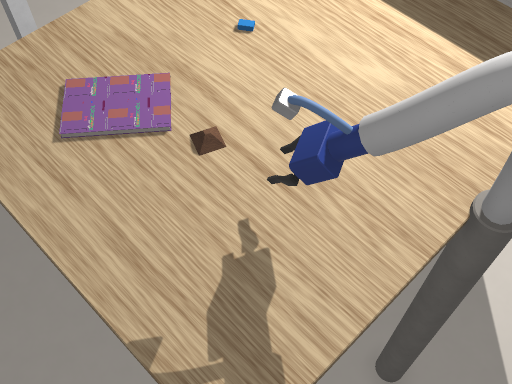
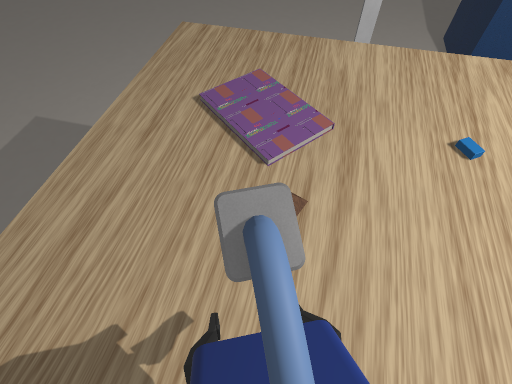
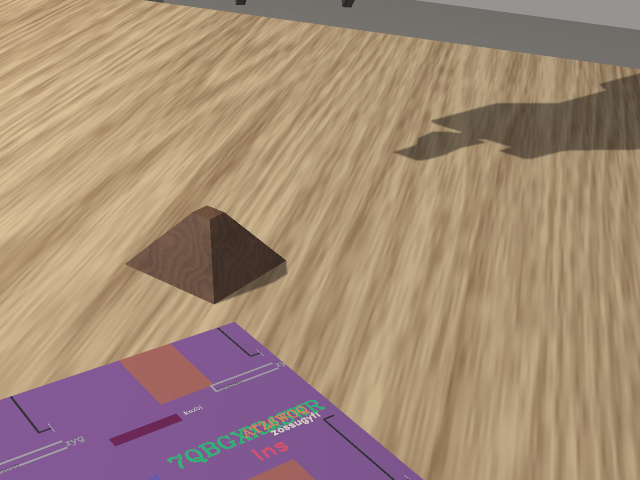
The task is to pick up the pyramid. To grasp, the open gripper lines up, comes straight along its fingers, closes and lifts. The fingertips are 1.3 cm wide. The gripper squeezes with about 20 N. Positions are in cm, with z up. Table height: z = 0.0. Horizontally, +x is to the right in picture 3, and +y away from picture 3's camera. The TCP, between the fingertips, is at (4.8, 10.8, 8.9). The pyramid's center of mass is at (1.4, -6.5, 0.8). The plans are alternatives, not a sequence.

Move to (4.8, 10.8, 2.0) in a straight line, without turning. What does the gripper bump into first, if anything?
Nothing

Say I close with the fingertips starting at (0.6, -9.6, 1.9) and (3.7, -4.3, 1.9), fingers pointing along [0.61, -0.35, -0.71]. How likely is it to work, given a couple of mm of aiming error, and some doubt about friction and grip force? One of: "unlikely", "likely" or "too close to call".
unlikely

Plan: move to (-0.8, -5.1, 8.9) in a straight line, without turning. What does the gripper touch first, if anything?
Nothing
